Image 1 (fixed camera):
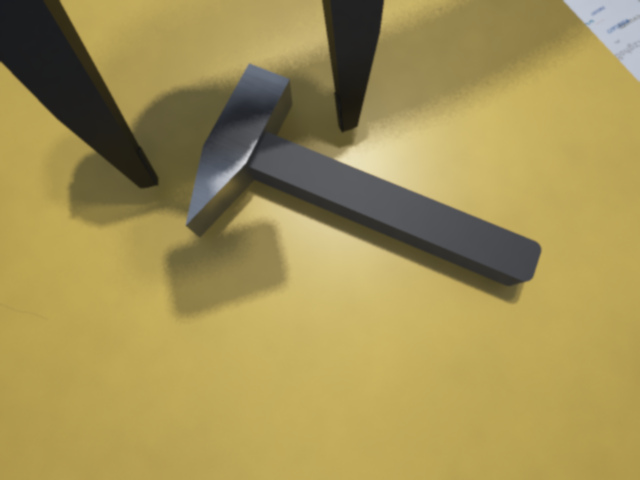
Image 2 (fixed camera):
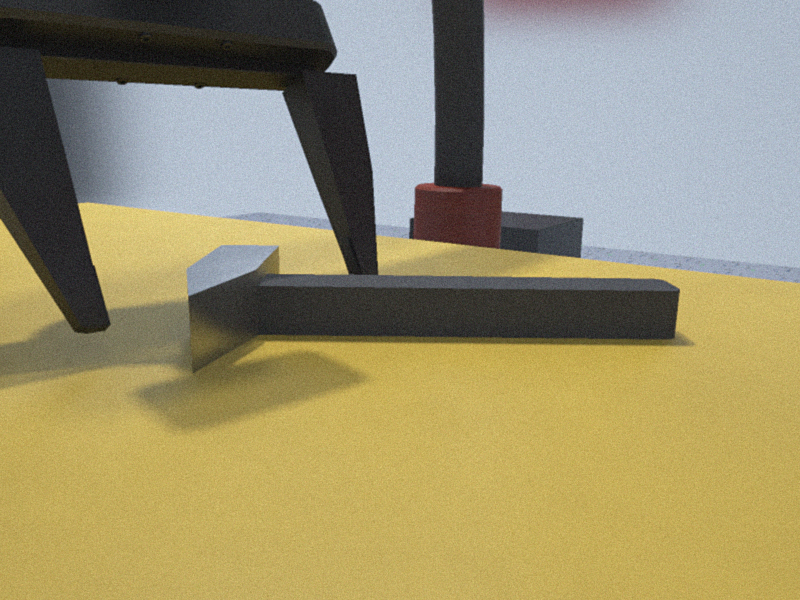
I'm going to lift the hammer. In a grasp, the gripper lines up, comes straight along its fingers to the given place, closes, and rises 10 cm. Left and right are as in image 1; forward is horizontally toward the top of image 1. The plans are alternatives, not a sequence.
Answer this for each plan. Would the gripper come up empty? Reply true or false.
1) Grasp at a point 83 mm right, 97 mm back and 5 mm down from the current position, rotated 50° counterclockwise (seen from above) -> true
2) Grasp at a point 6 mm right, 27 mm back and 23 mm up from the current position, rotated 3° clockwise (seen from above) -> true
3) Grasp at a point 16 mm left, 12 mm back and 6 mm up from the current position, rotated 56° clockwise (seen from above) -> false
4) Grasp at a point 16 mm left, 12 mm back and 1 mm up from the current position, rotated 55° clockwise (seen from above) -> false
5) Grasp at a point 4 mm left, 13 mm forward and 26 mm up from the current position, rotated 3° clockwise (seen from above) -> true
